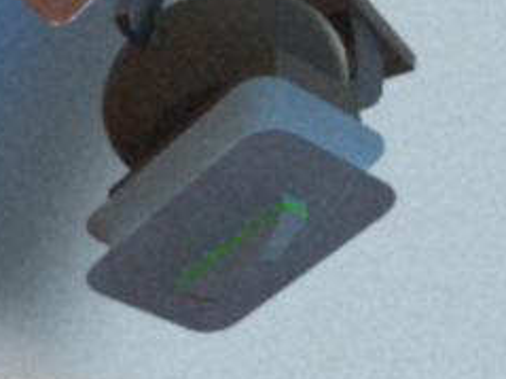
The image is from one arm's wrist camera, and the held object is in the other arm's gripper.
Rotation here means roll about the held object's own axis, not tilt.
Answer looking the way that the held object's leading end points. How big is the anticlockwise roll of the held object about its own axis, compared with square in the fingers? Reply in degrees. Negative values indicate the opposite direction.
-15
